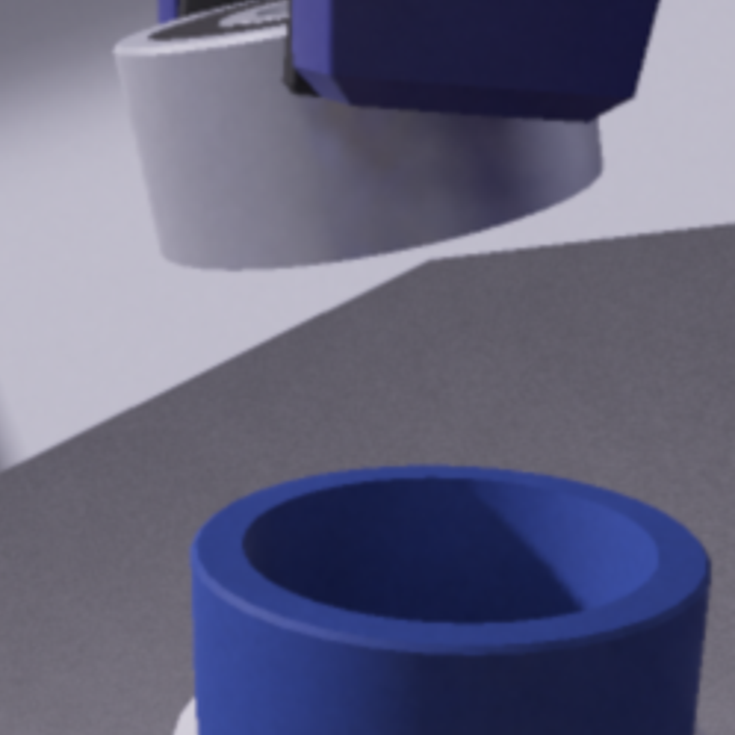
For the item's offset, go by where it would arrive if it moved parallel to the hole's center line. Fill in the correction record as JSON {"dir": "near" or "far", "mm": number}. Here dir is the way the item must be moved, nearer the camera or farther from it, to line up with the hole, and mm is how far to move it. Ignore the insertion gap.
{"dir": "far", "mm": 1.5}
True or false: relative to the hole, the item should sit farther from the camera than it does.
True
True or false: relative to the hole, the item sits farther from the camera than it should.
False
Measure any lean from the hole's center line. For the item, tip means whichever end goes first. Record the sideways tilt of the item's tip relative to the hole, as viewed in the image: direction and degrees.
Right, 11°
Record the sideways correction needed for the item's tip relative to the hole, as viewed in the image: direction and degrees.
Left, 11°
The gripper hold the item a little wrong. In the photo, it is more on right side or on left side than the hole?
Left side
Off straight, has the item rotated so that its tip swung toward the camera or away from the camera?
Away from the camera
